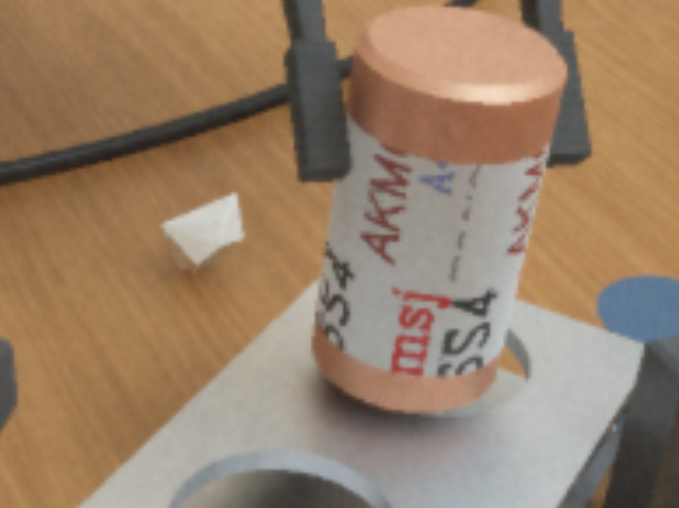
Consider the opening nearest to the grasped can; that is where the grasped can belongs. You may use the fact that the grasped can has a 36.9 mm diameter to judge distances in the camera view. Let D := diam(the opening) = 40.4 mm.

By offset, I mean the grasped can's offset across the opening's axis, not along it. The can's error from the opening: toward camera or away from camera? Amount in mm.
Toward camera, 7 mm.

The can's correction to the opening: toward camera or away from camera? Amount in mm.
Away from camera, 7 mm.

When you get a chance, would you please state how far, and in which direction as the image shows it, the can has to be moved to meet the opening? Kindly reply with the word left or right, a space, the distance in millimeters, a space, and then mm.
right 5 mm

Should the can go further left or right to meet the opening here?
right

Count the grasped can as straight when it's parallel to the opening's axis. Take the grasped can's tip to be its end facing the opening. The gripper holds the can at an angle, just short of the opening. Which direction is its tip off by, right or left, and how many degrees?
Left, 2.0 degrees

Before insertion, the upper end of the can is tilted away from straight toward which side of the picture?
Right

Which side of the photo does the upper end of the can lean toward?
The right.
